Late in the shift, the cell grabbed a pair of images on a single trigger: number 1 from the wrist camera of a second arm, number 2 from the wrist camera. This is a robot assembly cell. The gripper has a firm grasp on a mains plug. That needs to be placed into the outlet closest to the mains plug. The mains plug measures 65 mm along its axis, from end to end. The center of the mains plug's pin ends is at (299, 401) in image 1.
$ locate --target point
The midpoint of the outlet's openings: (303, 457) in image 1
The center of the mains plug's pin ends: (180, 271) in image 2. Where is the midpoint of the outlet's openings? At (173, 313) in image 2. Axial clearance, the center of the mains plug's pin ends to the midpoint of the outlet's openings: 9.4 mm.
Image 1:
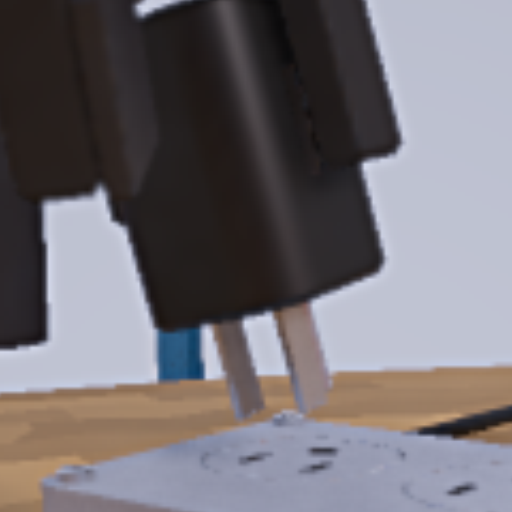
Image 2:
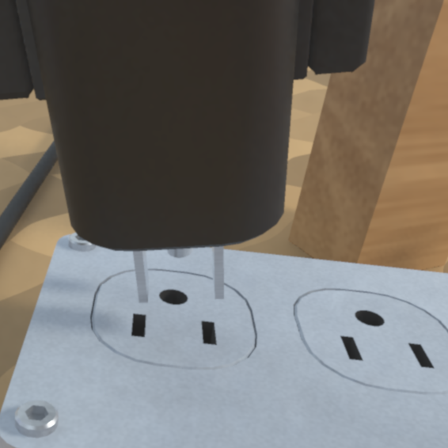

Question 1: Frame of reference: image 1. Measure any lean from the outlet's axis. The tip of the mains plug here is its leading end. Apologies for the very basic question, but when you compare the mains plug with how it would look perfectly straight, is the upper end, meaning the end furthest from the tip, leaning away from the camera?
No
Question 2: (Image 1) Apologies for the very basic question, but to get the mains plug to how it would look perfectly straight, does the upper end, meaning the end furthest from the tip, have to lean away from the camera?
Yes
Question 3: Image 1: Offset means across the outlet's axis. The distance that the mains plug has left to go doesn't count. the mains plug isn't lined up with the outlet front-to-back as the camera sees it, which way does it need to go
back, away from the camera
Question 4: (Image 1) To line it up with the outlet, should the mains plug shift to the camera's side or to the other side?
the other side
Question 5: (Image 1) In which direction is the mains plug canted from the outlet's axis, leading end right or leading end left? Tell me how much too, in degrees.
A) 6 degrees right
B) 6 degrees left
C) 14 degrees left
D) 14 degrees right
D
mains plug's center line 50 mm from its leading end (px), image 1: (219, 104)
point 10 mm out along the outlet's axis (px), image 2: (181, 266)
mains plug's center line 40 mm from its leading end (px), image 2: (166, 42)
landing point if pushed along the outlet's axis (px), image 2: (173, 315)
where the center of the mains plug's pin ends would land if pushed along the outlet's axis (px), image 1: (300, 458)
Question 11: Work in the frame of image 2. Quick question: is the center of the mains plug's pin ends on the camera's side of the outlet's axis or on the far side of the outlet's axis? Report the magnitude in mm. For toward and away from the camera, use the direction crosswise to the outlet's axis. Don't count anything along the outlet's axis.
camera's side, 1 mm
